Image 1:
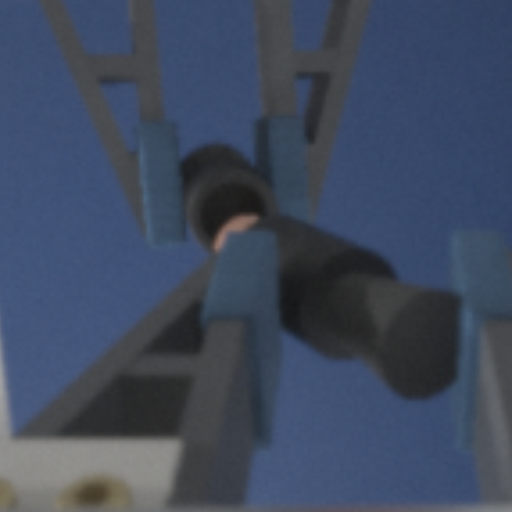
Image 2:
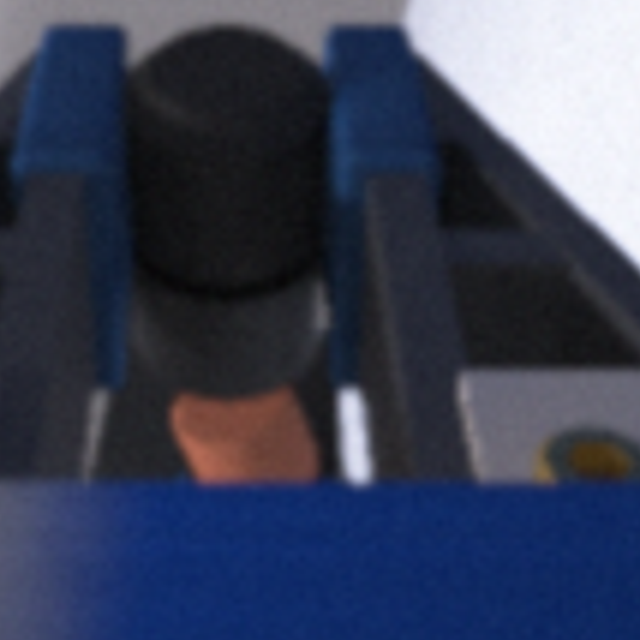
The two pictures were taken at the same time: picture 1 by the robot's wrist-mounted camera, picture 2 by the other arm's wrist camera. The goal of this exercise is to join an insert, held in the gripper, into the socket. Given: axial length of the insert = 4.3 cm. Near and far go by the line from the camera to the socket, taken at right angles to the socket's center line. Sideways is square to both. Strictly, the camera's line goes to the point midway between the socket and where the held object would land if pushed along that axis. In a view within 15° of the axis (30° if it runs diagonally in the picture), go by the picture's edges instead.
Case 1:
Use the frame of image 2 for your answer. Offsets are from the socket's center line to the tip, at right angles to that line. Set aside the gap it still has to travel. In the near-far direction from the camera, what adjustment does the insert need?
Move it nearer the camera.

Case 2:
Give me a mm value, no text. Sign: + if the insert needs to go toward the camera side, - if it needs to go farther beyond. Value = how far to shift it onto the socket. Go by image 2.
2.3

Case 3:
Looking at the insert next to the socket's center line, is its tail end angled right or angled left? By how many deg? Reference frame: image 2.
right, 17°

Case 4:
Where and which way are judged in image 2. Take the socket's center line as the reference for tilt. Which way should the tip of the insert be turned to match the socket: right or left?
Right

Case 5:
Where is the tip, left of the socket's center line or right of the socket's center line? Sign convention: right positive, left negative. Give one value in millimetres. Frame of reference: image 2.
0.2

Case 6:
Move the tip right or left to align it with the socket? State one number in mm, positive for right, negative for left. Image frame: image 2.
-0.2

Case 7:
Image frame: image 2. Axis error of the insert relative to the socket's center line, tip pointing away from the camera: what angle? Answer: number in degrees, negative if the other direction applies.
1
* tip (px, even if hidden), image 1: (245, 249)
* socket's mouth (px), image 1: (234, 216)
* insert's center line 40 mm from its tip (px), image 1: (409, 335)
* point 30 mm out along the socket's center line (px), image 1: (268, 279)
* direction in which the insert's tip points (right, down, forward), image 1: [-0.54, -0.31, 0.79]
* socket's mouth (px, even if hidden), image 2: (227, 336)
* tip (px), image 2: (229, 399)
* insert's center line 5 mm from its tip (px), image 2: (247, 440)
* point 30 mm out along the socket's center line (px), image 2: (227, 582)
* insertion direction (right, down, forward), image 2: [0.00, -0.75, -0.66]
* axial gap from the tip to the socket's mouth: 9.3 mm
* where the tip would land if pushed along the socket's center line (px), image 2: (229, 314)
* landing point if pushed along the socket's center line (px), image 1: (236, 231)
